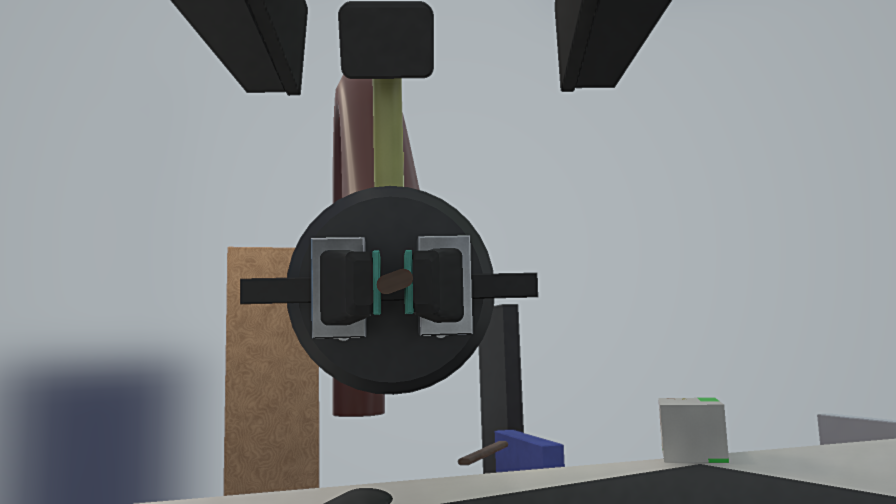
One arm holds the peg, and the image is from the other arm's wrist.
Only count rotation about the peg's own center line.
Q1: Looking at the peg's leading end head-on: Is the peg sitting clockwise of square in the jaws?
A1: No
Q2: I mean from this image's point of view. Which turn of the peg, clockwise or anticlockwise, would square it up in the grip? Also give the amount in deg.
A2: Clockwise, 19°
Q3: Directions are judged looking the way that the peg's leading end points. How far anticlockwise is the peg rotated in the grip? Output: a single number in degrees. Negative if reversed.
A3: -19
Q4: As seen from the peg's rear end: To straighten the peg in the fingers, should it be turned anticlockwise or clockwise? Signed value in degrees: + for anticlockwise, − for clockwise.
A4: 19
